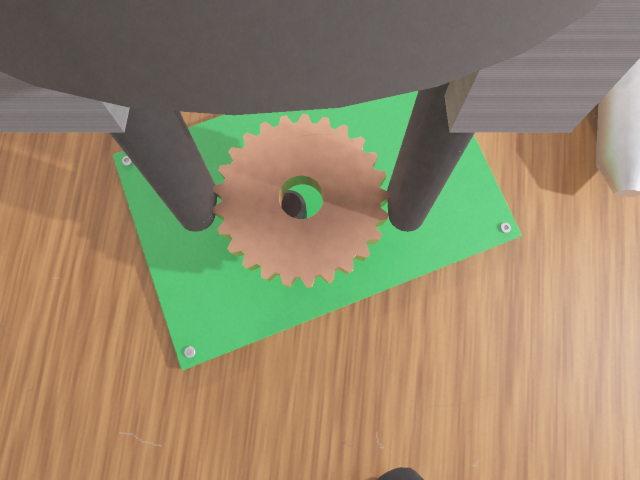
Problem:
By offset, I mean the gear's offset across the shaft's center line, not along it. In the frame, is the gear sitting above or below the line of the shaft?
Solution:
Below
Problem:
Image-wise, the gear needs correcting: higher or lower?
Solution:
Higher
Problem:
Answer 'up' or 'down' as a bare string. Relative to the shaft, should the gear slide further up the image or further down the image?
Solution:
up
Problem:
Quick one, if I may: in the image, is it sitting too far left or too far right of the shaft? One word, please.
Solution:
right
